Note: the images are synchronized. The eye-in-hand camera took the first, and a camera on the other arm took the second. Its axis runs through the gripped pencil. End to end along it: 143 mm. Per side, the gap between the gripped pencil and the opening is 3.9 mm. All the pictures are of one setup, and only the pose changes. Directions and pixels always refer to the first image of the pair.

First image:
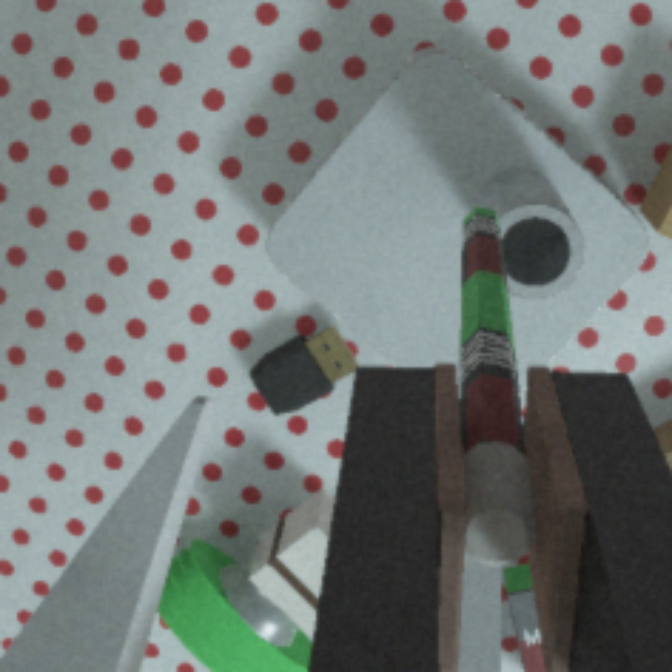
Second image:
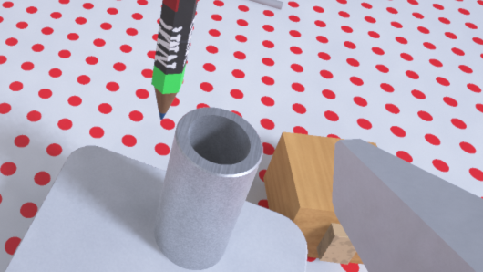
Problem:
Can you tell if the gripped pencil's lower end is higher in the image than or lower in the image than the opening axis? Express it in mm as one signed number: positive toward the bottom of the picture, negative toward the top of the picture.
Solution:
-9.1
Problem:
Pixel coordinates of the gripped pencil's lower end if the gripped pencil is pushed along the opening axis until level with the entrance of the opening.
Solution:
(480, 209)

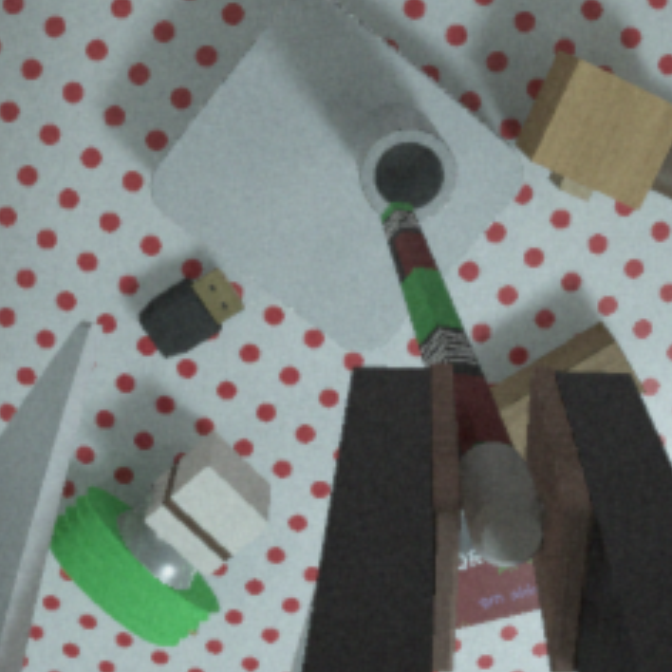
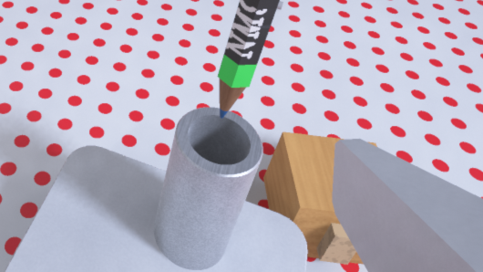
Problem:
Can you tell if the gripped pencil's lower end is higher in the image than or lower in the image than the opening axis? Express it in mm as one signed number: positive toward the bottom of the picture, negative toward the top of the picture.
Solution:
3.7
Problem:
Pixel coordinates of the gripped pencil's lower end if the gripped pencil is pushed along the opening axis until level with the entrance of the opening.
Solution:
(389, 192)

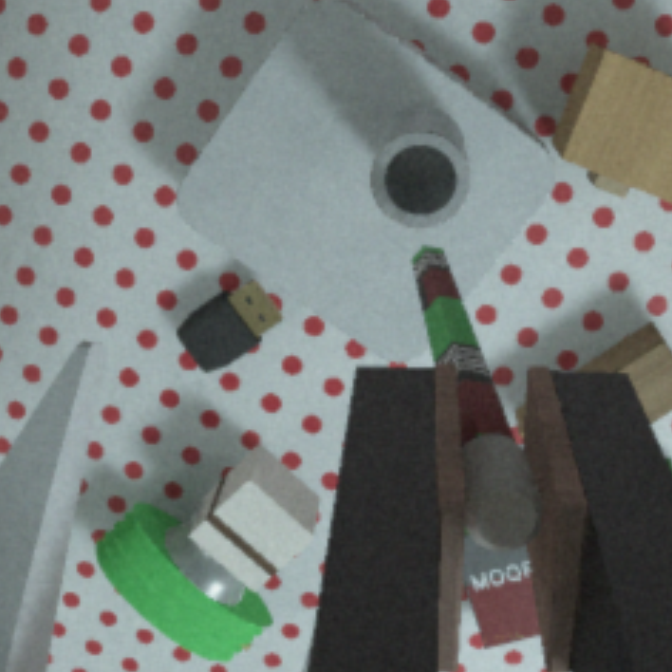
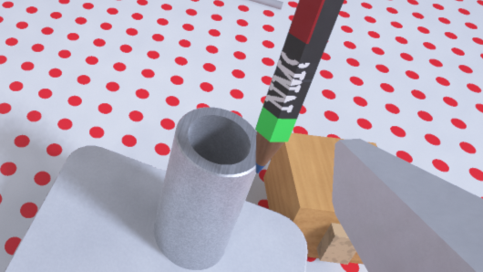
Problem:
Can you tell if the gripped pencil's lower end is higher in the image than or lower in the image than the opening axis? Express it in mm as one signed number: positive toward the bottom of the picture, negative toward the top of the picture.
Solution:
14.5
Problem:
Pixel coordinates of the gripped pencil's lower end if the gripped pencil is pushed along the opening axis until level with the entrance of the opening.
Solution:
(426, 244)

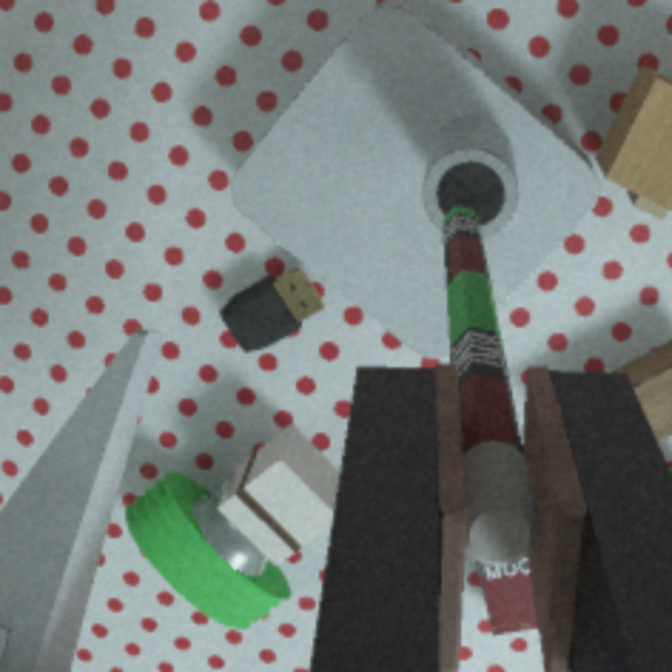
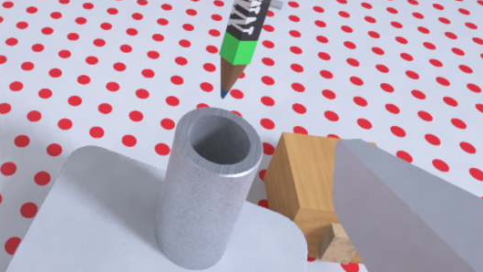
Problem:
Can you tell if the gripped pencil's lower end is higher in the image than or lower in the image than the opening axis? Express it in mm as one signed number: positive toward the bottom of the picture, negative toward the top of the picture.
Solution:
-0.3
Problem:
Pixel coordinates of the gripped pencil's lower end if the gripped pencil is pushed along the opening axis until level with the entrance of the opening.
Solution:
(460, 193)

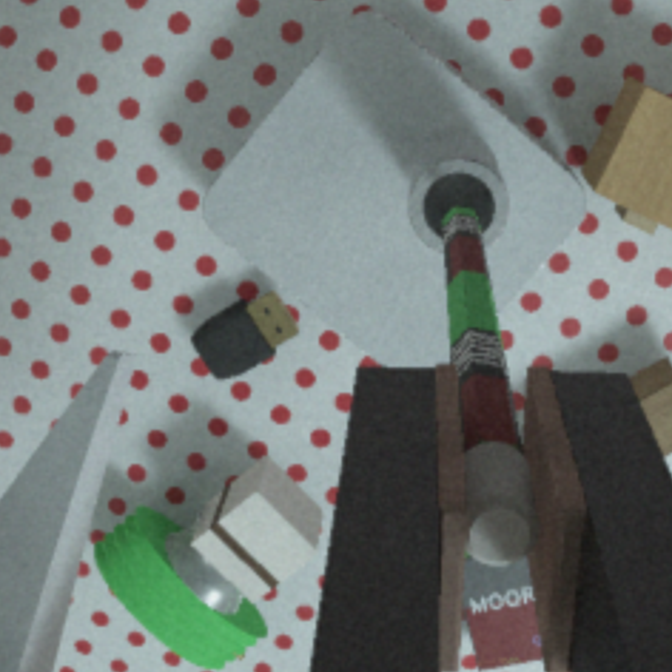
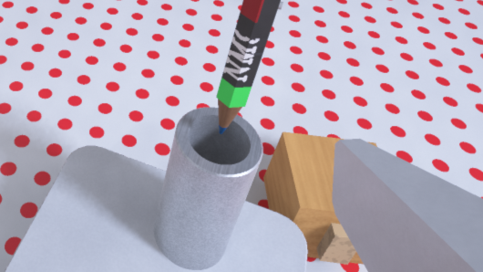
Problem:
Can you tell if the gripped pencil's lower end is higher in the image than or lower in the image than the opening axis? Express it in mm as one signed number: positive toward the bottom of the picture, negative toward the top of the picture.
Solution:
0.0
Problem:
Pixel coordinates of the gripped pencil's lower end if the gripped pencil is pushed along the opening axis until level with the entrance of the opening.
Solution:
(459, 207)
